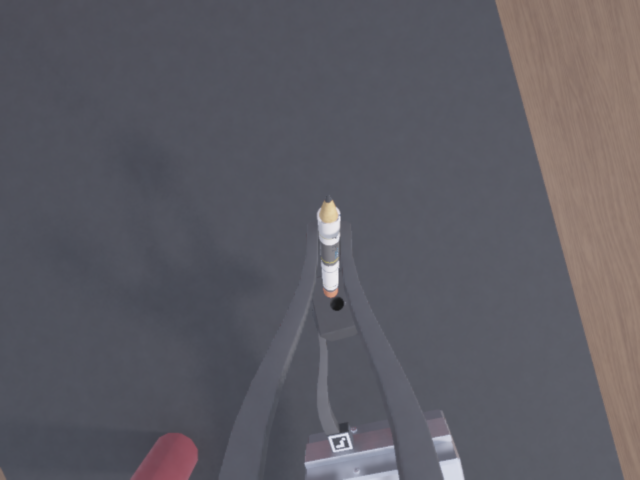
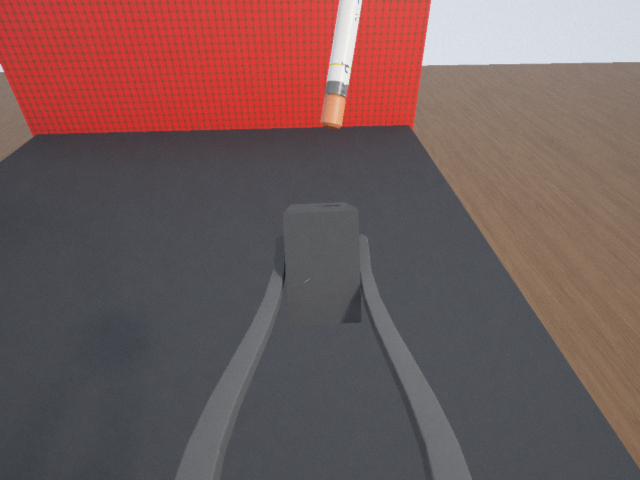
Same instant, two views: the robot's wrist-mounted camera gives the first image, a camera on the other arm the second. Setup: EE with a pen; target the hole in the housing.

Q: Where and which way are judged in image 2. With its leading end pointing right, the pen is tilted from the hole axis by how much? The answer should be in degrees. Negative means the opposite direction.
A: -11

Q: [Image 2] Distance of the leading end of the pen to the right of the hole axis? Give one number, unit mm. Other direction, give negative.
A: 1.9

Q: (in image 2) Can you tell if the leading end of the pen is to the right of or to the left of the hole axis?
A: Right
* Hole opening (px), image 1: [337, 303]
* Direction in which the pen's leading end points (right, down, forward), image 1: [0.03, 0.41, 0.91]
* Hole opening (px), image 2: [328, 205]
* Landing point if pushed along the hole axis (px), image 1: [339, 299]

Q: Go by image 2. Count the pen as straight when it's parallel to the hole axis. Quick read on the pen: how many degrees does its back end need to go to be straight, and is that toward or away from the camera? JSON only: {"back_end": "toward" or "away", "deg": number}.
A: {"back_end": "toward", "deg": 2}

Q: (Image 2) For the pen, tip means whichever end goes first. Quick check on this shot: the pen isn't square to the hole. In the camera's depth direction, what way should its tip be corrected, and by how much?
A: Away from the camera, 2°
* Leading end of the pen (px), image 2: [330, 127]
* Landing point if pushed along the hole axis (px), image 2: [333, 205]
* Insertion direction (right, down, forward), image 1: [0.21, 0.33, 0.92]
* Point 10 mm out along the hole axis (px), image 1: [334, 301]
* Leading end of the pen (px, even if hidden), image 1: [330, 291]

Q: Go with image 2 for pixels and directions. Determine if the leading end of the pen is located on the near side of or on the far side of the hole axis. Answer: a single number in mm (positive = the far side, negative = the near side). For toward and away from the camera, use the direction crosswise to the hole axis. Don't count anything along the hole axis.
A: 2.2

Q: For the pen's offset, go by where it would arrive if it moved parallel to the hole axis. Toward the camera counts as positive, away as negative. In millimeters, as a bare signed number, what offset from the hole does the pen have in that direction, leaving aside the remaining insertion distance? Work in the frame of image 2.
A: -2.2

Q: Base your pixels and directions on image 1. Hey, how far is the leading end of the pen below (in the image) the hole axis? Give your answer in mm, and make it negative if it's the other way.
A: -2.5

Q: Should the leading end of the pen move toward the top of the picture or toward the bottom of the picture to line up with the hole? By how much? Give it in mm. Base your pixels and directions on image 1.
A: Down, 2.5 mm

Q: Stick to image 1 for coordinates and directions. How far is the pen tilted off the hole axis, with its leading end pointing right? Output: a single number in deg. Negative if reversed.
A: -11
